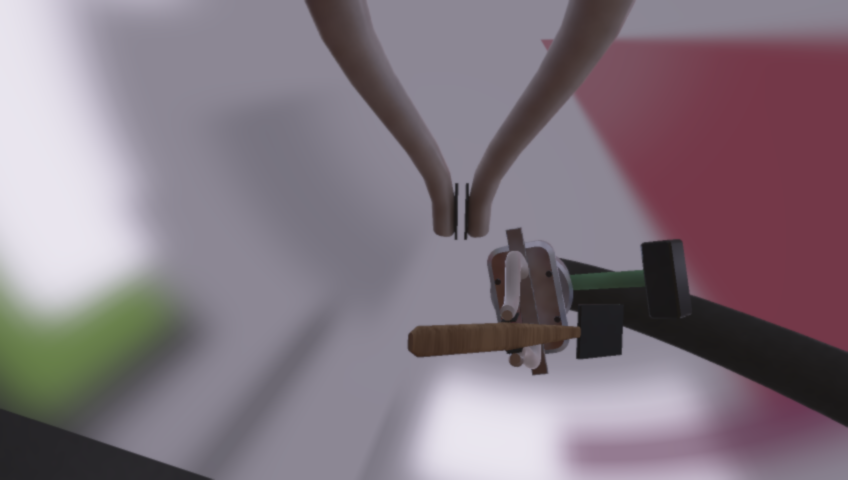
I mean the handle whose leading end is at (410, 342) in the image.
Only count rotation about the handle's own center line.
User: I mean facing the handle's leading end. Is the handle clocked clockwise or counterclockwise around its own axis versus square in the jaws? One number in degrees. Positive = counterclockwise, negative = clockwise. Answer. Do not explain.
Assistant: -6.8
